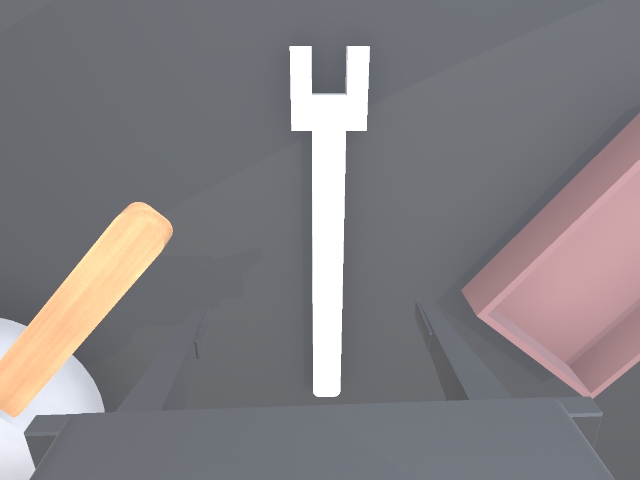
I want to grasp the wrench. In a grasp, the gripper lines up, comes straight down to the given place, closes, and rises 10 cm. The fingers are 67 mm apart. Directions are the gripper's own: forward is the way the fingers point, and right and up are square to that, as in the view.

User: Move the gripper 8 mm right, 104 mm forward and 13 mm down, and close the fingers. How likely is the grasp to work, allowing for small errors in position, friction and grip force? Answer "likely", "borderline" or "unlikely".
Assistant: likely

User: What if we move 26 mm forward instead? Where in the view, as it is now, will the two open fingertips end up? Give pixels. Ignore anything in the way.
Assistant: [221, 279] and [399, 274]

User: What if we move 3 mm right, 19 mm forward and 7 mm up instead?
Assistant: [225, 268] and [412, 263]

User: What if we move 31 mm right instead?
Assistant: [307, 312] and [509, 305]

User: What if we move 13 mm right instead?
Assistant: [251, 314] and [454, 308]
